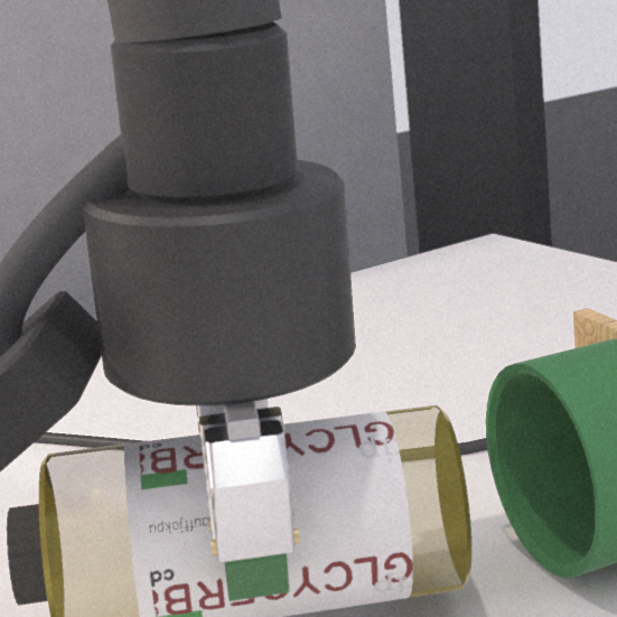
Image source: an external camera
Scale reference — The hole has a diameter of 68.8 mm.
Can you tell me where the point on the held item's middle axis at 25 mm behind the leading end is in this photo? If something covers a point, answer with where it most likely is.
(380, 505)
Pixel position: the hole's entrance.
(538, 470)
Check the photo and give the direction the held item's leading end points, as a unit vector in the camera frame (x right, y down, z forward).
[0.98, -0.11, 0.18]
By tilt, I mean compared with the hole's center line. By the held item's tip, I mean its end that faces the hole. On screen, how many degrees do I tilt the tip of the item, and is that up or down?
8.1°, up
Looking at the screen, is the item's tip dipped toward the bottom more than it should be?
Yes
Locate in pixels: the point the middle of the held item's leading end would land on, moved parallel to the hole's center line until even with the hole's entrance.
(534, 472)
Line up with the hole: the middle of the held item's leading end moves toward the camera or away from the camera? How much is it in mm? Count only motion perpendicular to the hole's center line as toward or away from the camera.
toward, 3.4 mm
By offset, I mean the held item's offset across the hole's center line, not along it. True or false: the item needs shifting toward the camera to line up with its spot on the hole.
True
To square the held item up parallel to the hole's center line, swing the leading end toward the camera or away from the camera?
away
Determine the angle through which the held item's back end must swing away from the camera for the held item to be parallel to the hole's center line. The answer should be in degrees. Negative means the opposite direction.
-13.2
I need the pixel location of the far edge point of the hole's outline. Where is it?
(499, 481)
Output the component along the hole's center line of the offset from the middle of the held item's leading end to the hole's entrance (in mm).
33.0 mm
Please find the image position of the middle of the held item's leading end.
(452, 495)
